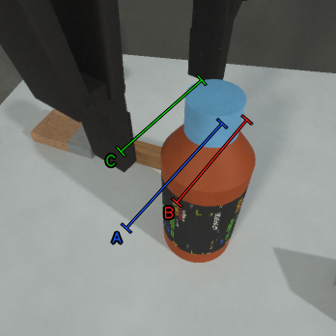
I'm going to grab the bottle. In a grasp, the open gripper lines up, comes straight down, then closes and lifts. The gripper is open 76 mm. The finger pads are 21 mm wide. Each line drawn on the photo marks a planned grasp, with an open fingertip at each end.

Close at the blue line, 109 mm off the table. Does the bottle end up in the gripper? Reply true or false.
false
